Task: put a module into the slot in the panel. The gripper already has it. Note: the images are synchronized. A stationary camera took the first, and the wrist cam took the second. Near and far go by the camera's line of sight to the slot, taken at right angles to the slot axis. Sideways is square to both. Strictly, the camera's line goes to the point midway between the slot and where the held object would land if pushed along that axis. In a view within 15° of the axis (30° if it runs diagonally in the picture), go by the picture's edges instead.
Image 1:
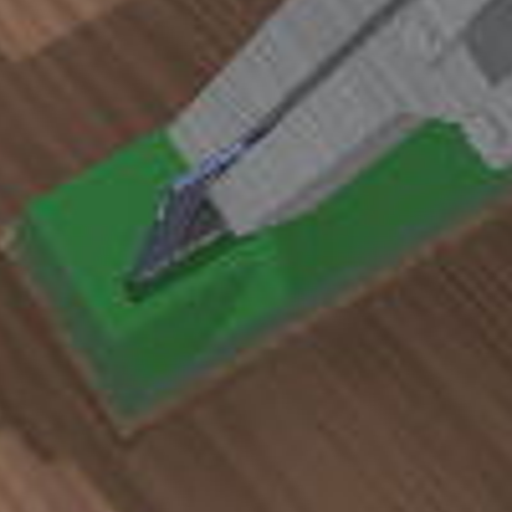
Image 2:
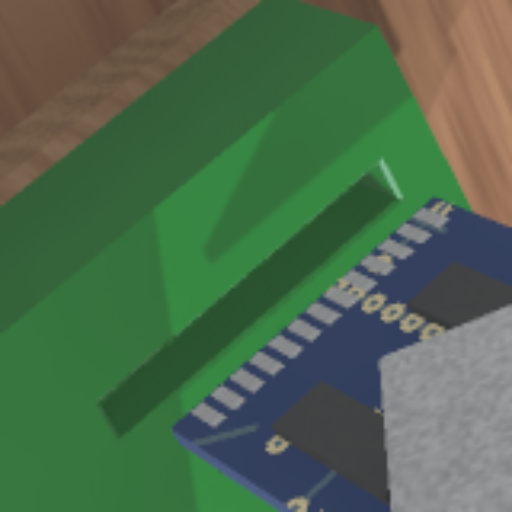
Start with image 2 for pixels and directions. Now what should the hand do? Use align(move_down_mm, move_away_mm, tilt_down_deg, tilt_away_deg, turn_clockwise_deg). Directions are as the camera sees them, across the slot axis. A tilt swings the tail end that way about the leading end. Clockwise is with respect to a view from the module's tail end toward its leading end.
align(0.8, -0.3, 0, 0, 0)
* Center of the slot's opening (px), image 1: (218, 240)
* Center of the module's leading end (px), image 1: (221, 227)
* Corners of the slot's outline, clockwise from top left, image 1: (119, 282), (301, 176), (316, 198), (134, 305)
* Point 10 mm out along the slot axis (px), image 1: (228, 217)
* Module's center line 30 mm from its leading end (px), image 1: (253, 156)
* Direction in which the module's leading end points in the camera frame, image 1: [-0.15, 0.38, 0.91]
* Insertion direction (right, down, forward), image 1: [-0.15, 0.38, 0.91]
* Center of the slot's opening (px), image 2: (255, 297)
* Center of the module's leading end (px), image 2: (309, 315)
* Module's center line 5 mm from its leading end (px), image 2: (344, 333)
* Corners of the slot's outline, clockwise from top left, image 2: (100, 403), (381, 163), (399, 199), (122, 440)
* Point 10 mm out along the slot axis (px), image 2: (322, 333)
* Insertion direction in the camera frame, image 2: [-0.51, -0.05, 0.86]
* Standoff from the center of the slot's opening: 7.2 mm
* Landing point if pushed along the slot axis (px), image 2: (262, 290)
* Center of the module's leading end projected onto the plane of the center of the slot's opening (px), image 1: (214, 243)
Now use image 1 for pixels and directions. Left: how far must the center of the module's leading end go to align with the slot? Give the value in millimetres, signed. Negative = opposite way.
-0.3
